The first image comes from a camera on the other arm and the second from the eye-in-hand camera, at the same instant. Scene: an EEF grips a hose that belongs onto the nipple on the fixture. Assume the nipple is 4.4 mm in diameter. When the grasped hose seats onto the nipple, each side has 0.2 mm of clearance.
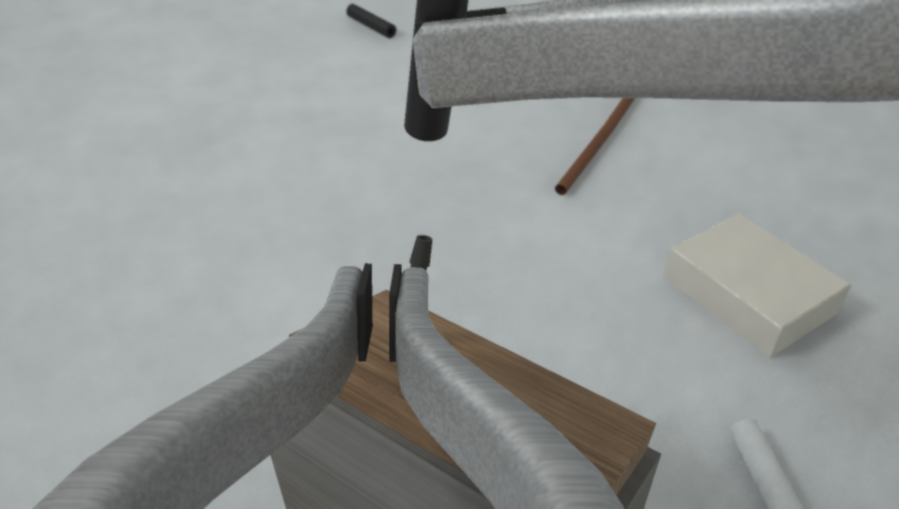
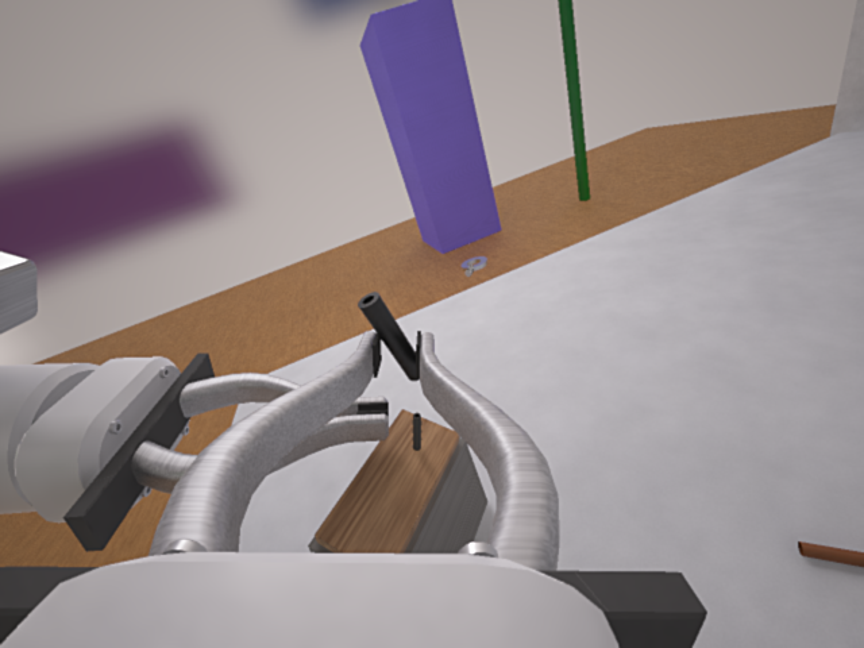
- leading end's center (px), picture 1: (425, 128)
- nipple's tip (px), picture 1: (424, 238)
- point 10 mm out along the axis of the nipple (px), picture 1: (433, 193)
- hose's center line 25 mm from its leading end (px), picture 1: (440, 13)
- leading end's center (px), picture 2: (417, 373)
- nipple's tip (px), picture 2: (417, 415)
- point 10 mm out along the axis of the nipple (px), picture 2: (417, 401)
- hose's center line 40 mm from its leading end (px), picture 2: (369, 301)
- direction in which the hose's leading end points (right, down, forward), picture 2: [0.40, 0.72, 0.56]
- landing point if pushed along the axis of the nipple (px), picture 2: (417, 408)
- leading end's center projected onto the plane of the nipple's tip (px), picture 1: (405, 233)
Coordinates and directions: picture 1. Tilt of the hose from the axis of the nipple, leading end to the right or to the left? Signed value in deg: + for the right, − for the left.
2
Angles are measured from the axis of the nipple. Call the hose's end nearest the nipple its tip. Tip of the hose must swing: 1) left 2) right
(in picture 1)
1
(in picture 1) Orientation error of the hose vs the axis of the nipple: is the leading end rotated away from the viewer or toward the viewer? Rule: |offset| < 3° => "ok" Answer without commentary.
away
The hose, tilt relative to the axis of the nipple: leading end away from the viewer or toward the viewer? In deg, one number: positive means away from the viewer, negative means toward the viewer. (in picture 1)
25
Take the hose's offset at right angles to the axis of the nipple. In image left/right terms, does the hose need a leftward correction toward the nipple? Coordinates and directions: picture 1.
No
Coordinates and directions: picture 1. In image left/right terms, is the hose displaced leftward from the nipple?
Yes
